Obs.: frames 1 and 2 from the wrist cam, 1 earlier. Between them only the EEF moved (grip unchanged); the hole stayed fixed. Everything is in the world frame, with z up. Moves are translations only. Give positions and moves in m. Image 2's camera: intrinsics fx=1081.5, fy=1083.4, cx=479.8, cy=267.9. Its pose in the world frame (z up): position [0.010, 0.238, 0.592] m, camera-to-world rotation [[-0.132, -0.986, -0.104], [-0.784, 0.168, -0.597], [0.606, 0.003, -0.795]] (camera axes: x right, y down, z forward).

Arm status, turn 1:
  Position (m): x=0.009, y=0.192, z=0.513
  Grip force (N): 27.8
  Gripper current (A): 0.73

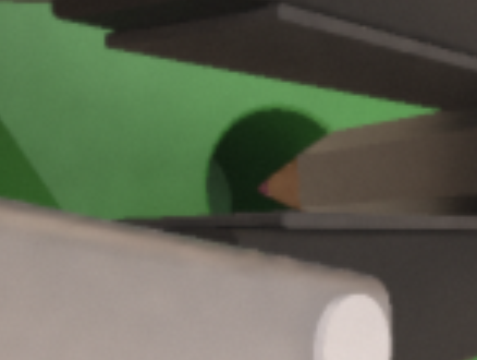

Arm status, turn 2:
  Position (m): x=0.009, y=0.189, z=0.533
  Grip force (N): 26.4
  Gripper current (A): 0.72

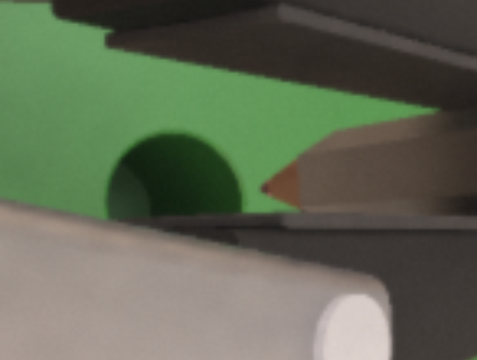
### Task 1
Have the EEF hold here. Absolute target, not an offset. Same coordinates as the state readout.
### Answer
x=0.009, y=0.189, z=0.533
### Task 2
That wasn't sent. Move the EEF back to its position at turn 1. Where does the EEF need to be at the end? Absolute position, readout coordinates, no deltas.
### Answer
x=0.009, y=0.192, z=0.513
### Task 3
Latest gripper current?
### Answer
0.72 A
